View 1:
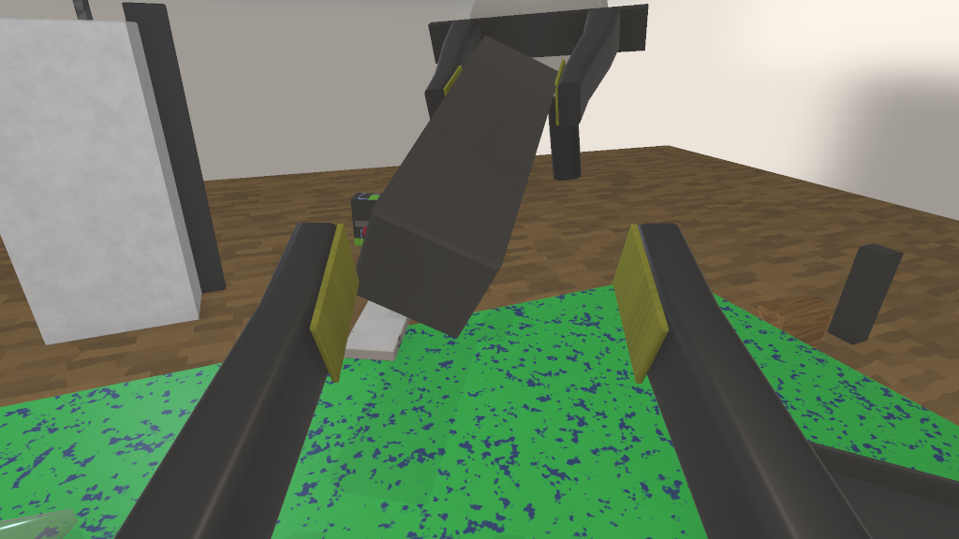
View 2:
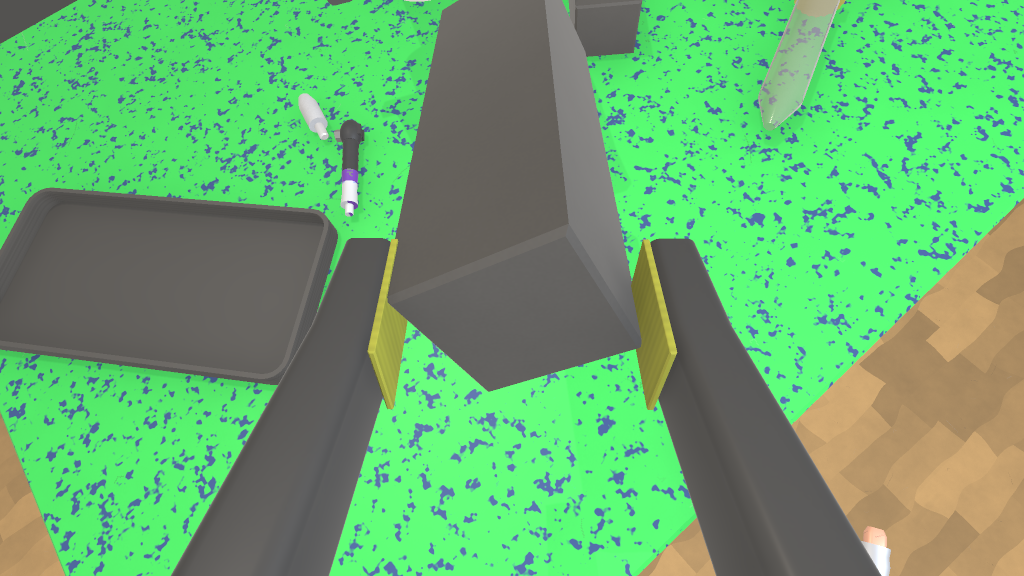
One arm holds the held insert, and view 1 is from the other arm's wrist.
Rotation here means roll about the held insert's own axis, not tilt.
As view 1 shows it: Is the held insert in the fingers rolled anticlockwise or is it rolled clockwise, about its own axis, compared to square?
Clockwise

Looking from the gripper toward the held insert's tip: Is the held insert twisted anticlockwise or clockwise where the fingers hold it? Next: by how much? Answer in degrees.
29 degrees anticlockwise

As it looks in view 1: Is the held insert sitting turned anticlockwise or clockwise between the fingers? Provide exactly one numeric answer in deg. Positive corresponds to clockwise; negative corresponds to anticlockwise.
+29
